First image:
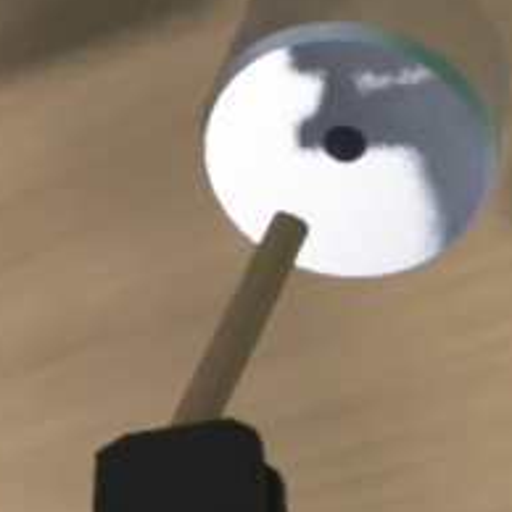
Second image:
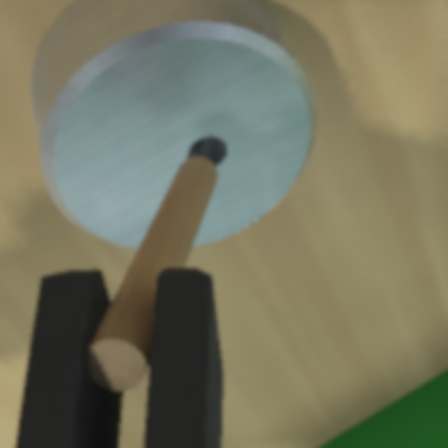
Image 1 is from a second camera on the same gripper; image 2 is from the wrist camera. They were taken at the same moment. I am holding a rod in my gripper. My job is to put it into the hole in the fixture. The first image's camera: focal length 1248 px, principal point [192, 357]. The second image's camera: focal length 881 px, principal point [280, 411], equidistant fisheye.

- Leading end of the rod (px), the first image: [291, 222]
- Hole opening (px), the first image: [344, 145]
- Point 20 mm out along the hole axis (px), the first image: [309, 267]
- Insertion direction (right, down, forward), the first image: [0.24, -0.67, 0.70]
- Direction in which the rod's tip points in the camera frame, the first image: [0.42, -0.85, 0.32]
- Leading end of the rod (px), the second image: [197, 175]
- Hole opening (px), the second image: [207, 153]
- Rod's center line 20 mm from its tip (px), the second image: [157, 266]
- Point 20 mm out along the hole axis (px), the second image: [255, 275]
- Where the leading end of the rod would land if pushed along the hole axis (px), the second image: [179, 126]
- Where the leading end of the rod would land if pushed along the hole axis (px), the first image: [307, 171]
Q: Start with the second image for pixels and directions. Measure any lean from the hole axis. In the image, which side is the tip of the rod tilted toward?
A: Right
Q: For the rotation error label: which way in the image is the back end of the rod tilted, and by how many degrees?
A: Left, 15°
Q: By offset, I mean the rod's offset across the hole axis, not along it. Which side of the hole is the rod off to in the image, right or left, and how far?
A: Left, 1.8 mm
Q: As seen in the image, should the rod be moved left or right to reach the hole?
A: Right
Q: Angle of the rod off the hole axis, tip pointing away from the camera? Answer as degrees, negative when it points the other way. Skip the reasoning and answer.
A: +23
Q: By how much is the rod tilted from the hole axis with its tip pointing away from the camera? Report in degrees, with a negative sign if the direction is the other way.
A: +23
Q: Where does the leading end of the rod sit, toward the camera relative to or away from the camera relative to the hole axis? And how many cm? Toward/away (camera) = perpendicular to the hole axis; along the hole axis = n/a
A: 0.48 cm toward
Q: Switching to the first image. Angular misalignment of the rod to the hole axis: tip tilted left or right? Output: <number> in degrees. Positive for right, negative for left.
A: +8
